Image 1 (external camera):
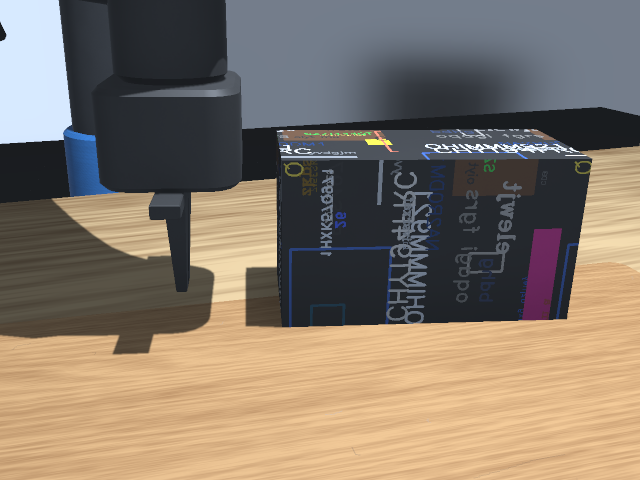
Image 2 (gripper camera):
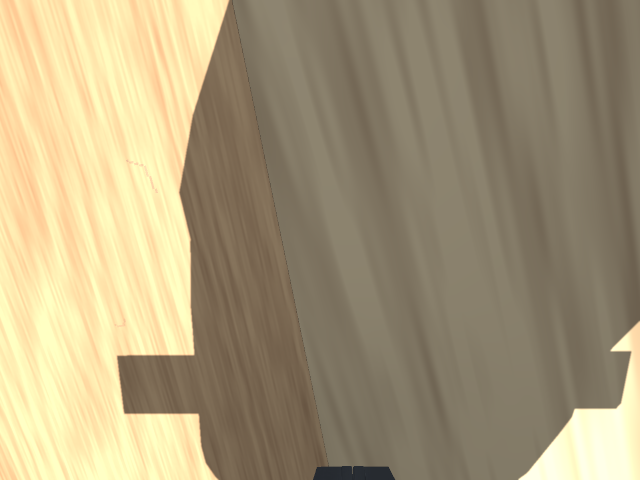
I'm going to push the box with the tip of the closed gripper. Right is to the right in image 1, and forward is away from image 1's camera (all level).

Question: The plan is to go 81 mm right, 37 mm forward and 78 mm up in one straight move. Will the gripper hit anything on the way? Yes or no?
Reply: Yes
